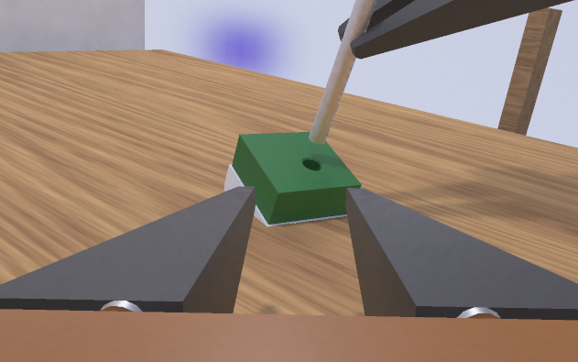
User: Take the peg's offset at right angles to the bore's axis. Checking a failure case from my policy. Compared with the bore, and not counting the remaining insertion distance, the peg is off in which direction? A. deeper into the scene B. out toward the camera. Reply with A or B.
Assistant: A

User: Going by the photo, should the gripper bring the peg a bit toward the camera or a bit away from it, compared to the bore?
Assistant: A bit toward the camera, 5.2 mm.

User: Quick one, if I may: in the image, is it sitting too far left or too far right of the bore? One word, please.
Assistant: left

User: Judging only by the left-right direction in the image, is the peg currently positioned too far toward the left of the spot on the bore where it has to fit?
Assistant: Yes

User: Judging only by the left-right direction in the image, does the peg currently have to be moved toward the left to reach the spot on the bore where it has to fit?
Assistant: No
